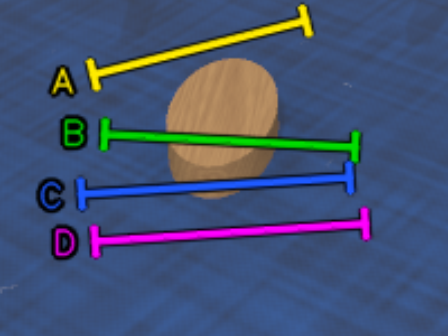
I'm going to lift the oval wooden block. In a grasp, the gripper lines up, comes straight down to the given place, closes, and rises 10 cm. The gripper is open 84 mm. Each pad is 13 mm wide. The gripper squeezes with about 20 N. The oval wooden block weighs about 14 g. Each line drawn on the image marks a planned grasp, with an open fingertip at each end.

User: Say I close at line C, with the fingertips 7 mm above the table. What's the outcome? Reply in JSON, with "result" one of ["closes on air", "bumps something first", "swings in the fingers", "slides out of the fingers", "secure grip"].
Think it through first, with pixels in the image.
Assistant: Open fingertips: (81, 194) and (349, 177)
Way in: clear.
The fingers overlap it by 6 mm from their tips.
They meet a corner or a slope.
That's too steep for friction to hold.
Answer: {"result": "slides out of the fingers"}
